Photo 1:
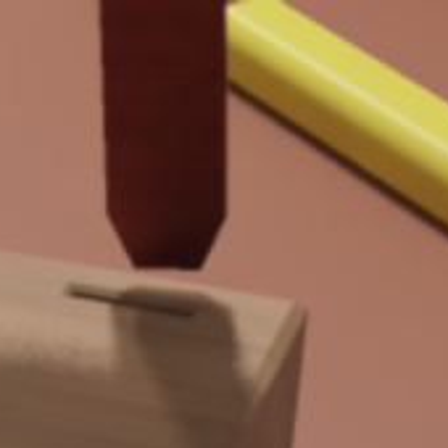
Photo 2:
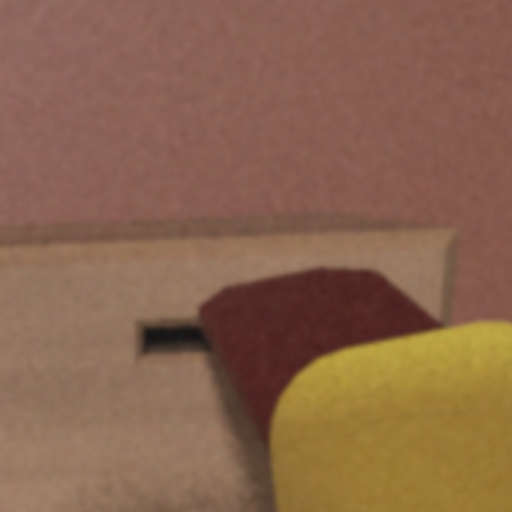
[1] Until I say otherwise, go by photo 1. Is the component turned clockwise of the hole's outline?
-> No.
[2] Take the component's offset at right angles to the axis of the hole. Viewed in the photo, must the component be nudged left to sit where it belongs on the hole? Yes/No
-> Yes
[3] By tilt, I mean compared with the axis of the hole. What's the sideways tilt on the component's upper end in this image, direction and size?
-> Left, 4.6°
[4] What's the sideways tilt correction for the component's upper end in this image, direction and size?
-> Right, 4.6°
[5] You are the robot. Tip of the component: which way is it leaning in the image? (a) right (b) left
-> a
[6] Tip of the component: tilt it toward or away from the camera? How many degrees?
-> Toward, 4.7°
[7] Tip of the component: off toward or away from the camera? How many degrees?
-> Away, 4.7°
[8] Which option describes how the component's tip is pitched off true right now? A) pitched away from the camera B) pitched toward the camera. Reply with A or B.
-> A
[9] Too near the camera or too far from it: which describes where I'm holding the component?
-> Too far from it.
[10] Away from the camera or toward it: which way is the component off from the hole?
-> away
